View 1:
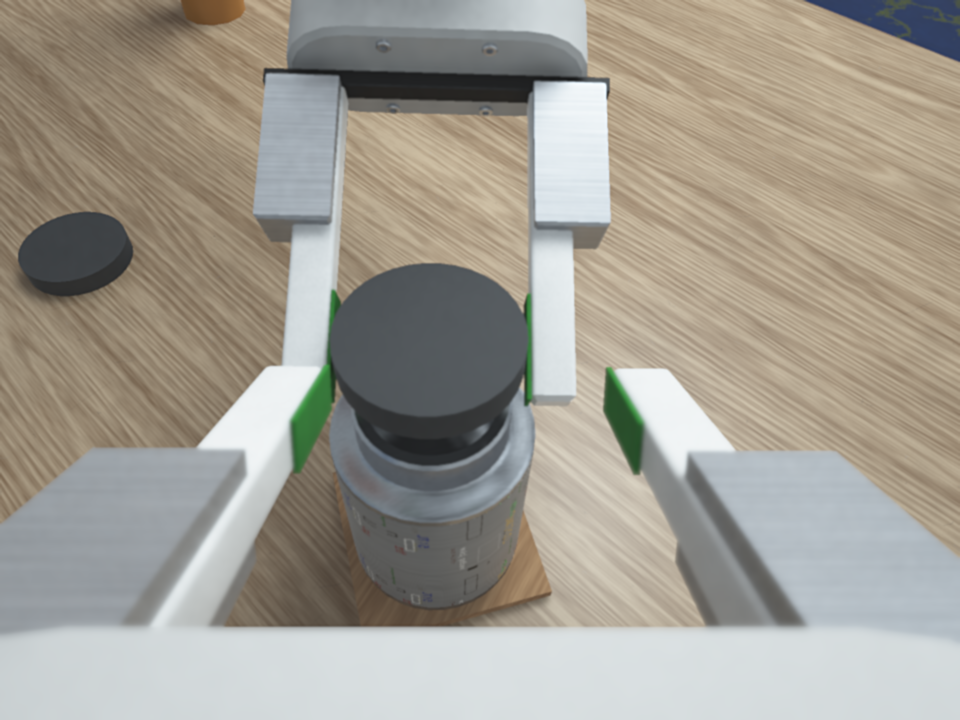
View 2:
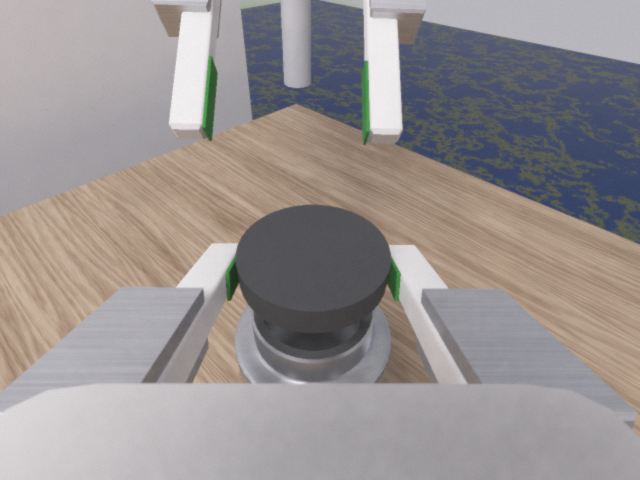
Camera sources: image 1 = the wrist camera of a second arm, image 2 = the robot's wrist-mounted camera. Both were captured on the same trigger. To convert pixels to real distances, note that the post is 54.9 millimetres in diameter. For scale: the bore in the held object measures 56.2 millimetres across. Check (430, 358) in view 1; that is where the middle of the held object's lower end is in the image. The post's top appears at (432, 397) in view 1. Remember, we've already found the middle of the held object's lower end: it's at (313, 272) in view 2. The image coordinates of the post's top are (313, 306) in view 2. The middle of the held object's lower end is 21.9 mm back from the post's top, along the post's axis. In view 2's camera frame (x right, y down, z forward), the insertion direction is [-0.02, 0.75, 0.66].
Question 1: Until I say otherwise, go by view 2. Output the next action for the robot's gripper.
It's lined up and straight, so push it straight on.
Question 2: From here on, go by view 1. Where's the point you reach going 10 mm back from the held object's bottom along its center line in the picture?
(429, 337)
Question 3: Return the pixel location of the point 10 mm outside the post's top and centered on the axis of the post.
(431, 380)
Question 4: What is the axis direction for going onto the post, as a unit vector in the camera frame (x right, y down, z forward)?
[-0.03, 0.61, 0.79]
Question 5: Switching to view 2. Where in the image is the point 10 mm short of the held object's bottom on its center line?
(313, 254)
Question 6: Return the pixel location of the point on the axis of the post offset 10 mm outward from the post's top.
(313, 291)
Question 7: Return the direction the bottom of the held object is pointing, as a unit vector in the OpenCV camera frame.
[-0.02, 0.75, 0.66]
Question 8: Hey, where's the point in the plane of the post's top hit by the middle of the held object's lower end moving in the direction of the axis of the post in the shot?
(313, 306)
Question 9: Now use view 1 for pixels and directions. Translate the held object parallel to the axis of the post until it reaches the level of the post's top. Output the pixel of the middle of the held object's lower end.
(432, 397)
